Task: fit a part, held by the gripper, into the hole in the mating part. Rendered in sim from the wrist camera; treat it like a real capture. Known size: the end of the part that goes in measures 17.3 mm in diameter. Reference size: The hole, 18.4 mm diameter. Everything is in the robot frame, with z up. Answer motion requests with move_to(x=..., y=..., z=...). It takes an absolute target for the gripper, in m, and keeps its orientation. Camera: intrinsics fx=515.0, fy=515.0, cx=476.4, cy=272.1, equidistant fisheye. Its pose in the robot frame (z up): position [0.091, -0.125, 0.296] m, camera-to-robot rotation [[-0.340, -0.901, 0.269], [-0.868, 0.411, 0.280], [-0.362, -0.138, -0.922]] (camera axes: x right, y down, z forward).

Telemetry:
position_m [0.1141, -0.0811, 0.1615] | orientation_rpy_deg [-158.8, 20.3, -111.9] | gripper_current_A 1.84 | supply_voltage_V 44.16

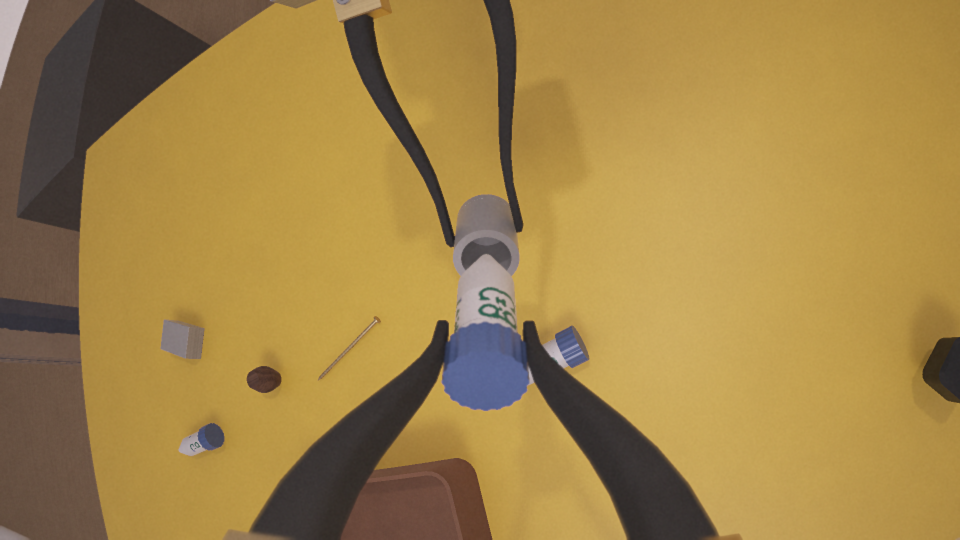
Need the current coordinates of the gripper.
[0.1141, -0.0811, 0.1615]
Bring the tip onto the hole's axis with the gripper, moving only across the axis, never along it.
move_to(x=0.1089, y=-0.0768, z=0.1560)
